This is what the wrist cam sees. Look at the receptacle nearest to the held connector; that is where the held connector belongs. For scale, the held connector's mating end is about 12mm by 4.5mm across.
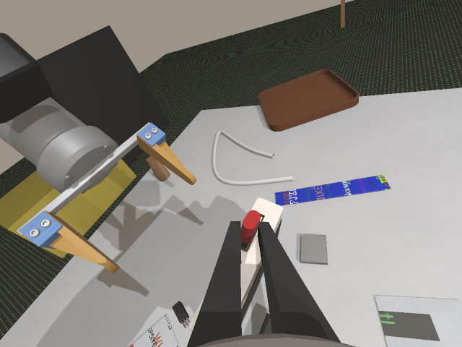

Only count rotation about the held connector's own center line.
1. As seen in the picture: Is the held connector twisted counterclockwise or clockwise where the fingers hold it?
clockwise
